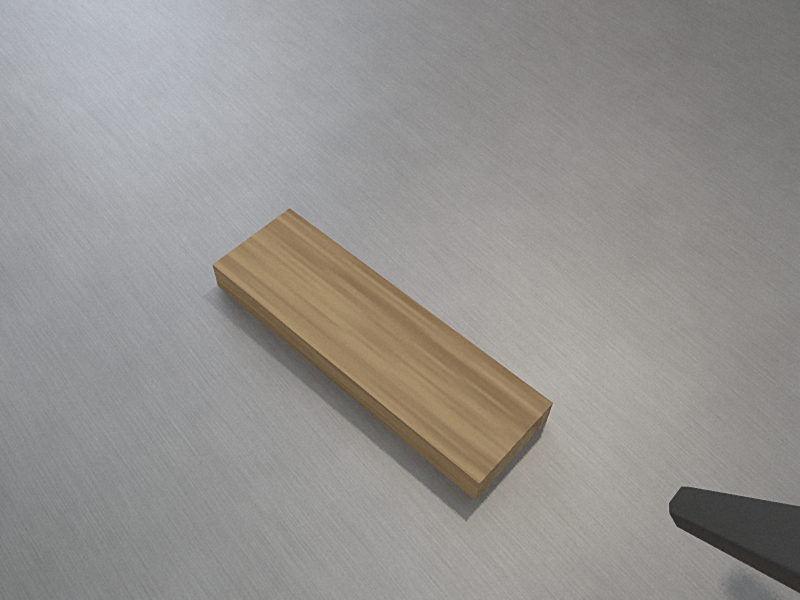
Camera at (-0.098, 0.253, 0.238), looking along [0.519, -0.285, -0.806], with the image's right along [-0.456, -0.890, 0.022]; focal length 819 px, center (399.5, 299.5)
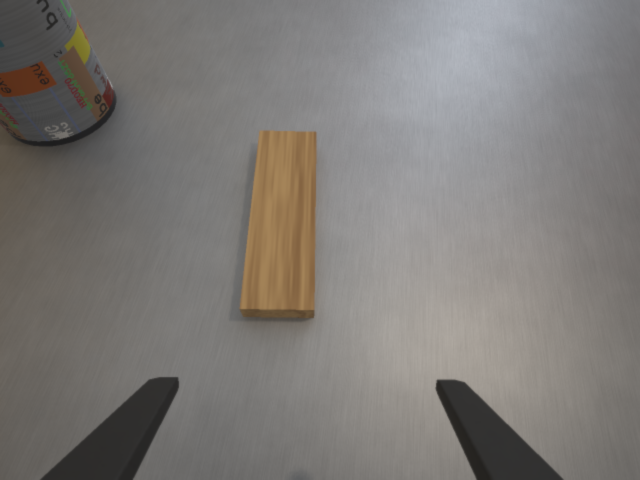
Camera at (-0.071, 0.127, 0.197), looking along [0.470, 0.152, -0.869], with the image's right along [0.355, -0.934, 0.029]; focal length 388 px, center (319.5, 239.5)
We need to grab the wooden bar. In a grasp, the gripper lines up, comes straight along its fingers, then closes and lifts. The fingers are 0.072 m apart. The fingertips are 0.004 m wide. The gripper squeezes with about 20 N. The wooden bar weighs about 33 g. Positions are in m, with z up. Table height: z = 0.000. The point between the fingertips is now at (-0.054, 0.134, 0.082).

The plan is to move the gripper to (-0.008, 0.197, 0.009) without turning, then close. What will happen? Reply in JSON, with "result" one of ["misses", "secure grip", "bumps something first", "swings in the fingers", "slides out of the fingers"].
{"result": "bumps something first"}
